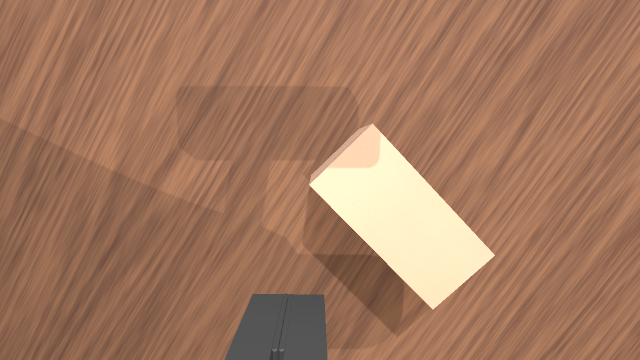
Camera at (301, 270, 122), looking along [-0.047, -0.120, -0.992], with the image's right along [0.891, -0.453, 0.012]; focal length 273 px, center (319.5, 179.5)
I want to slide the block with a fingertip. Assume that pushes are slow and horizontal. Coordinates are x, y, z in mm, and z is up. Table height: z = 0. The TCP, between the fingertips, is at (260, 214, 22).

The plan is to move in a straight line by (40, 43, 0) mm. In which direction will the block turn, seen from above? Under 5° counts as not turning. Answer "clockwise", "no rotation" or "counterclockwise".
clockwise

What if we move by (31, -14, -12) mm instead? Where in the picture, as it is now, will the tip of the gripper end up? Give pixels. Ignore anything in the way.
(369, 299)
